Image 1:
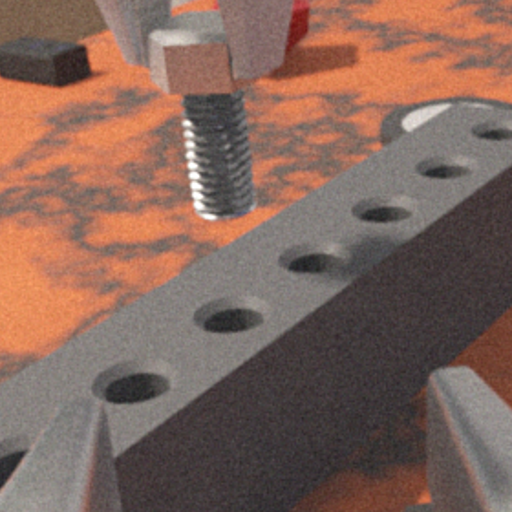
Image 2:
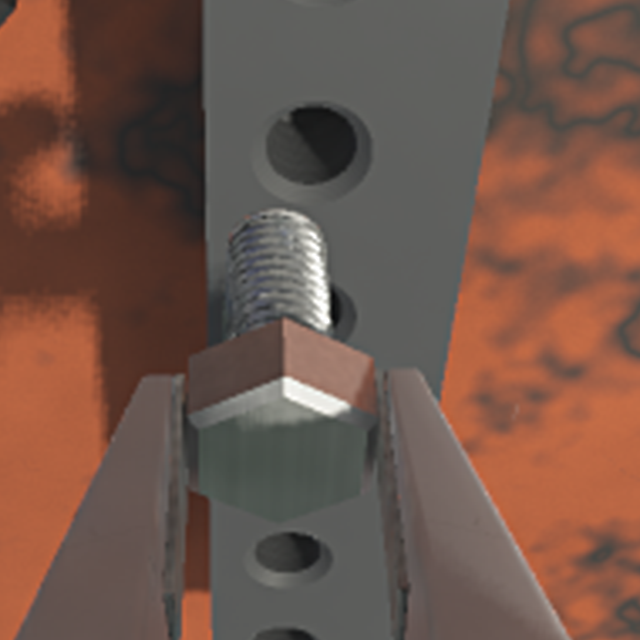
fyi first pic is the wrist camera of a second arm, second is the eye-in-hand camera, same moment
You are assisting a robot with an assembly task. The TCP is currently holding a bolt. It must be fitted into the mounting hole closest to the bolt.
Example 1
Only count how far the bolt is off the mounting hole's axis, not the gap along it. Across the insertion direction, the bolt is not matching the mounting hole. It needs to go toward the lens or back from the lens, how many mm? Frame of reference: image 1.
Back from the lens, 6.8 mm.

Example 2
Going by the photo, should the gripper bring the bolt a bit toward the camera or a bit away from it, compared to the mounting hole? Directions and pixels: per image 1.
A bit away from the camera, 6.8 mm.

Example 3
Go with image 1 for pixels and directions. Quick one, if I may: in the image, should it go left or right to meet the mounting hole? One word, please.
left

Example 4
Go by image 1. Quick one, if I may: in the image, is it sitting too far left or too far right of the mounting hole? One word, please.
right
